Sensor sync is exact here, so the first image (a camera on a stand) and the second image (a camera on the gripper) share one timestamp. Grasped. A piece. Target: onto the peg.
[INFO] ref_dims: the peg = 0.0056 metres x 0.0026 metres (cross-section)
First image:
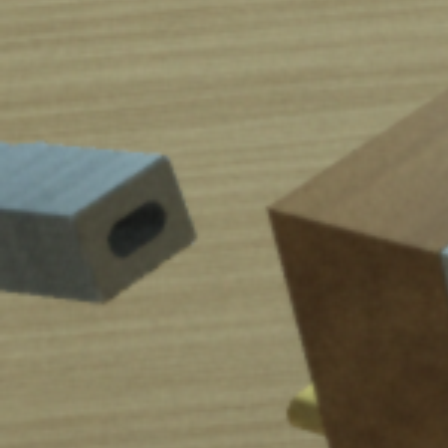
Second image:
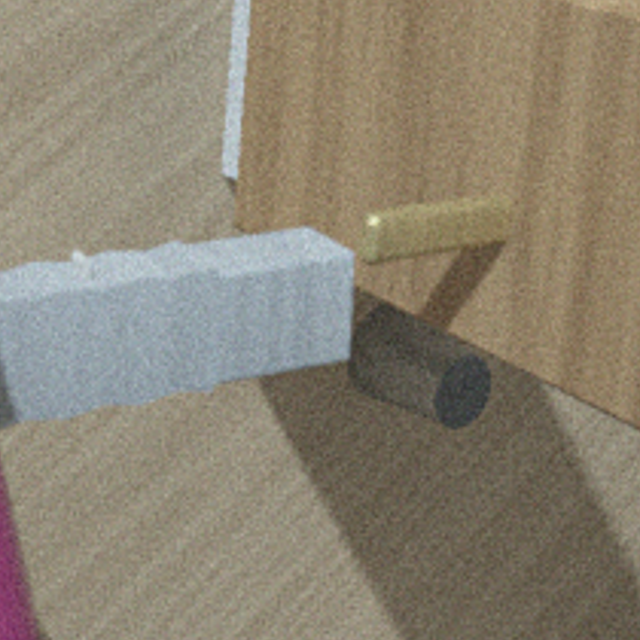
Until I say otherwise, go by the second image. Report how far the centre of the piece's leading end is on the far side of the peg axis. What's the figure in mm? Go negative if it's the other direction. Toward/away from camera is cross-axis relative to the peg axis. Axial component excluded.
-10.1

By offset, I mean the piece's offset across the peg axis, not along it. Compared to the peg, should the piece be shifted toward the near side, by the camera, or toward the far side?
Toward the far side, 10.1 mm.

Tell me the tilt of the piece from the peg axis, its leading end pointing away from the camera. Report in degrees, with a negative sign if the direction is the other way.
-7

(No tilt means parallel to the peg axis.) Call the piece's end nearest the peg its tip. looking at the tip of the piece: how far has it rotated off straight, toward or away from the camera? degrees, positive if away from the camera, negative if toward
-7°

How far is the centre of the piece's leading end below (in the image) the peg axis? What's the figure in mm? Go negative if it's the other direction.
+4.4

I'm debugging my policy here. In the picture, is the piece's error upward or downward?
Downward

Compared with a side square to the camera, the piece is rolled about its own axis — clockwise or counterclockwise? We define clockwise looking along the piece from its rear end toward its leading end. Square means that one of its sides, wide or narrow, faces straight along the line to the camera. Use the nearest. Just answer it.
Clockwise
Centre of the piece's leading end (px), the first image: [137, 229]
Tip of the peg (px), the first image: [307, 397]
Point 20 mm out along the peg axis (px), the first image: [117, 341]
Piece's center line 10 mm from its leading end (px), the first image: [43, 219]
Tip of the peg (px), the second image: [364, 239]
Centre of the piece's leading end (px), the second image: [329, 292]
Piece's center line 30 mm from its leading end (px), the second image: [32, 342]
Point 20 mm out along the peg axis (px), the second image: [207, 263]
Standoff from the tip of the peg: 14.5 mm
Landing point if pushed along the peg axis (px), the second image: [444, 271]
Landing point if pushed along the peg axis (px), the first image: [278, 268]

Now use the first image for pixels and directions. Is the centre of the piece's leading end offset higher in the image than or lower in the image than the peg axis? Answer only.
Higher

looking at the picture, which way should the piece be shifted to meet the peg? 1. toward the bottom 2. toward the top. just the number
1
